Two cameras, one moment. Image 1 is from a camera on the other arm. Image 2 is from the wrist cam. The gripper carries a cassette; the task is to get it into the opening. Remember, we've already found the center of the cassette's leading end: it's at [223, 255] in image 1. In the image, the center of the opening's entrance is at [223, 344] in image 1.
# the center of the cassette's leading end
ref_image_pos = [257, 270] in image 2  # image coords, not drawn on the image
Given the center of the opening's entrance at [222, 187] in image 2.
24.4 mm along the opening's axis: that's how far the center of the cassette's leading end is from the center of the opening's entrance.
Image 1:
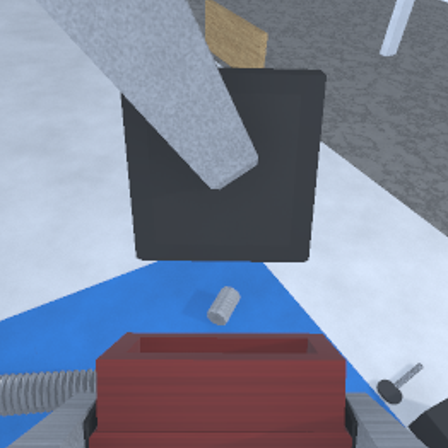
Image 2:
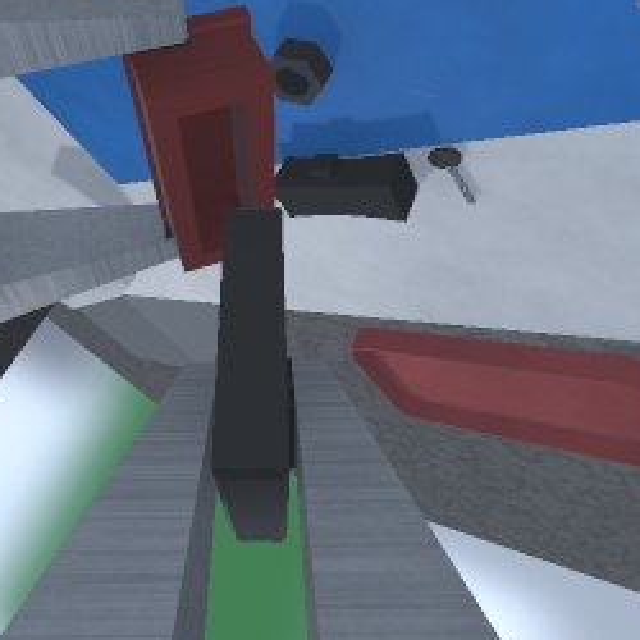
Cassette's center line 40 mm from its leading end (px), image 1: [223, 92]
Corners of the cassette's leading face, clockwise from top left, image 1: [148, 249], [298, 251], [303, 262], [141, 260]
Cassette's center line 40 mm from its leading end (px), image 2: [255, 481]
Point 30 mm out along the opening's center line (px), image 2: [266, 293]
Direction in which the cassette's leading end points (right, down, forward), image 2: [0.01, -0.75, 0.66]
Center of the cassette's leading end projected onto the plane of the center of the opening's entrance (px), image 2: [222, 186]
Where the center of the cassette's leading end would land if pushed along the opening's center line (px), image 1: [222, 344]
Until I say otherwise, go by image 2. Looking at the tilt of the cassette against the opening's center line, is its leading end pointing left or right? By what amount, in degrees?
Right, 19°
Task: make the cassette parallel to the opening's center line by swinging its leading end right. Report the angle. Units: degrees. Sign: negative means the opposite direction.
-19
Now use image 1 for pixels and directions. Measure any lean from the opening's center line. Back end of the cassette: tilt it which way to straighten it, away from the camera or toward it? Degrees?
Away from the camera, 19°
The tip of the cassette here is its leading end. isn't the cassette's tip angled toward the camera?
no
